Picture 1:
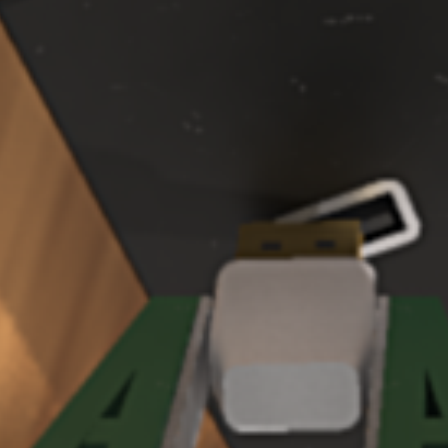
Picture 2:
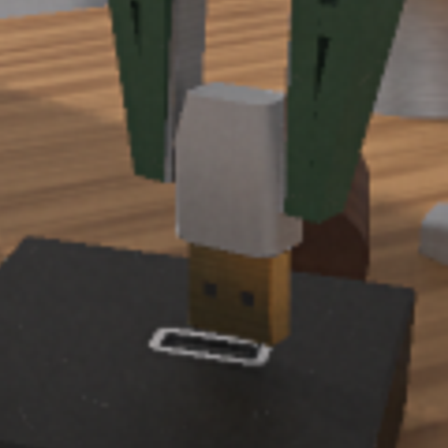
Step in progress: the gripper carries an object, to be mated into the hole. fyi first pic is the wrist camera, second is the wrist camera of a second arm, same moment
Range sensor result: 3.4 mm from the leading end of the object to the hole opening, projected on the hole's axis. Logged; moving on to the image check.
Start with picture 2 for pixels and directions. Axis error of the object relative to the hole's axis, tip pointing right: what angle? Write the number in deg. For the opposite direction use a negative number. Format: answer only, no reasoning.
3
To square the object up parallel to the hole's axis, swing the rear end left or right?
right
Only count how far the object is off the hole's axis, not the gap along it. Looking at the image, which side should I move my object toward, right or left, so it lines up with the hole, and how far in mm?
Left, 3 mm
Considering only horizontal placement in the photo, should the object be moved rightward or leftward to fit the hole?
It should be moved leftward.
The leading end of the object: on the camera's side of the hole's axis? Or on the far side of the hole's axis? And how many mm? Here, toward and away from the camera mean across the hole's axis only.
camera's side, 2 mm
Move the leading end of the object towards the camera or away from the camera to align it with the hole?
away
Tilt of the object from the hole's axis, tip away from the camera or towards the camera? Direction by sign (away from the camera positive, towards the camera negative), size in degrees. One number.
-1
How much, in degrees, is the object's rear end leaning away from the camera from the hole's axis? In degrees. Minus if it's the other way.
1
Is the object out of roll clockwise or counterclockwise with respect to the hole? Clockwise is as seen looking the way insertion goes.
clockwise
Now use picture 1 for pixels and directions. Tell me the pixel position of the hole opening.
[344, 229]
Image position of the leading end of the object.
[300, 241]
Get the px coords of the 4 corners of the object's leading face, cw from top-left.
[239, 222], [360, 219], [361, 260], [242, 263]
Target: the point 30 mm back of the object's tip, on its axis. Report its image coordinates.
[291, 394]
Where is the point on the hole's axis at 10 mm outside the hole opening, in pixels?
[338, 275]
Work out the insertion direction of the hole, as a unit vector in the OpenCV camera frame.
[0.00, -0.48, 0.88]
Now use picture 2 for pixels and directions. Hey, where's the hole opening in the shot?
[210, 346]
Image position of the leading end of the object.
[238, 331]
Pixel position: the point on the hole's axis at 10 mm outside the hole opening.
[214, 272]
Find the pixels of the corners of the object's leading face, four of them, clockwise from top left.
[187, 326], [207, 315], [290, 336], [271, 348]
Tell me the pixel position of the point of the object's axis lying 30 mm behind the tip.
[237, 98]
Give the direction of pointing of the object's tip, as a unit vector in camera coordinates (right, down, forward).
[0.05, 0.96, 0.27]
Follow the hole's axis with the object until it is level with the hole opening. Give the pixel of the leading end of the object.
[237, 356]
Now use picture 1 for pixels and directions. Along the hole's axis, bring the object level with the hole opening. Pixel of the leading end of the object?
[303, 226]
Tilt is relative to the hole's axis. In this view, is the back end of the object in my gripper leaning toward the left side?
No
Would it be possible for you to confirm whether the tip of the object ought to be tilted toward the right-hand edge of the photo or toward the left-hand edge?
It ought to be tilted toward the right-hand edge.
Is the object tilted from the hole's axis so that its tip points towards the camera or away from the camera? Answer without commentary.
away
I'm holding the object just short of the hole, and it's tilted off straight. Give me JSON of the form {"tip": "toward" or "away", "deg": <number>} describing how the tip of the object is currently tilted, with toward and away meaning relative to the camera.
{"tip": "away", "deg": 2}
